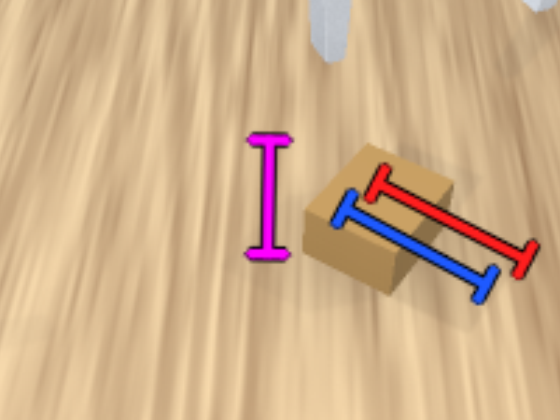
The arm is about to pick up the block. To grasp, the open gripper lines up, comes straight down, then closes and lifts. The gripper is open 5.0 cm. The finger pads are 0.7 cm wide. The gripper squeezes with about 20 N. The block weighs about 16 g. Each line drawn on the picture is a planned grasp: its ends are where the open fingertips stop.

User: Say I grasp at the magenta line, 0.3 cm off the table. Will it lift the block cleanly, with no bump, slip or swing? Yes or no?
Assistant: No
